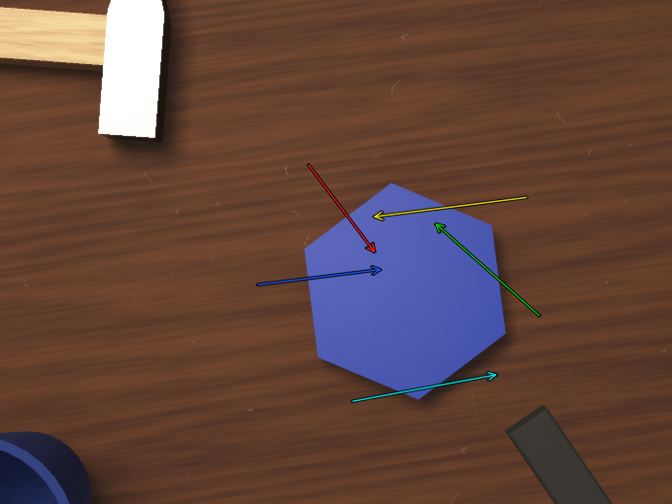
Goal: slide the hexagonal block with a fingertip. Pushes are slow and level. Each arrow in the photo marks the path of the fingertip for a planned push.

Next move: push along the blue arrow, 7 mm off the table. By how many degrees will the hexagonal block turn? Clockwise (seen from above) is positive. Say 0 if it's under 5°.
12
